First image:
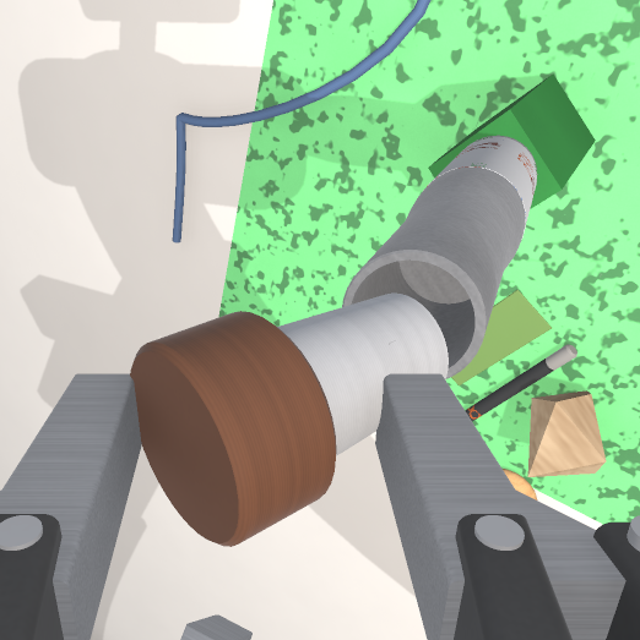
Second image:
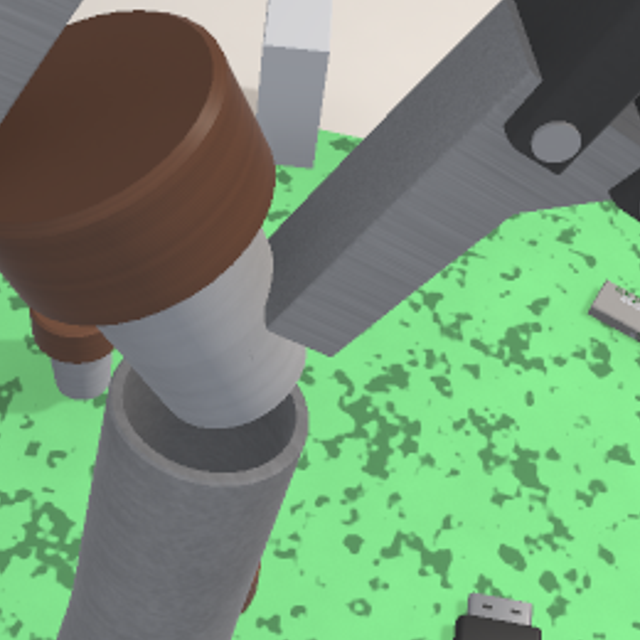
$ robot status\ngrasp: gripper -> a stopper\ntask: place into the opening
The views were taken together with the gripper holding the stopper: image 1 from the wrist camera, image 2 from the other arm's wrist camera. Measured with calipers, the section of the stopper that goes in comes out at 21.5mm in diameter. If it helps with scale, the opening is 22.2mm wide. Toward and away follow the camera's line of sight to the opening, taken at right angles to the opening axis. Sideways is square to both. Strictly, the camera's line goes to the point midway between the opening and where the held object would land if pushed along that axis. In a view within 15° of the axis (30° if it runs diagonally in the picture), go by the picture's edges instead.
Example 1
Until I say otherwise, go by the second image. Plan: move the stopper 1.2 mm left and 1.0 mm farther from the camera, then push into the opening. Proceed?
Not yet. Swing the stopper's rear end 29° right and 14° farther from the camera, pivoting on its leading end. Then make that move, and push it straight in.
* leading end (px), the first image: [404, 347]
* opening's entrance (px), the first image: [410, 320]
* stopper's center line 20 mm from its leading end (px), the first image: [313, 388]
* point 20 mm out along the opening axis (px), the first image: [385, 364]
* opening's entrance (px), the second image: [210, 403]
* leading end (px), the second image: [231, 361]
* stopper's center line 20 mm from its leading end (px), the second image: [168, 260]
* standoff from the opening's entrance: 9.2 mm
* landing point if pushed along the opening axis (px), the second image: [217, 411]
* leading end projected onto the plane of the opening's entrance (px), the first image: [414, 328]
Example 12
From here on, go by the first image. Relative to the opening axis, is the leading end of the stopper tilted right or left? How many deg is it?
27° right
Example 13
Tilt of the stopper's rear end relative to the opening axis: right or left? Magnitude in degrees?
27° left
